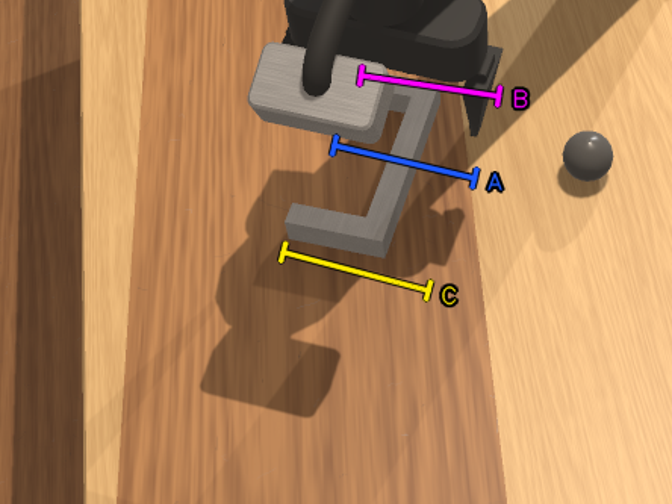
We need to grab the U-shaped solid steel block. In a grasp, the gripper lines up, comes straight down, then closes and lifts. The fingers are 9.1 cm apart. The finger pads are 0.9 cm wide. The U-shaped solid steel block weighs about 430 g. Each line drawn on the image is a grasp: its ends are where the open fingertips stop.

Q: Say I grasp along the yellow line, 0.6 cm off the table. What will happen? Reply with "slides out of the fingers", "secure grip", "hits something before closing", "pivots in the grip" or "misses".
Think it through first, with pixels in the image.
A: Open fingertips: (283, 252) and (428, 290)
Way in: clear.
Between the pads: nothing. They close 0.9 cm to the side of it.
Answer: misses
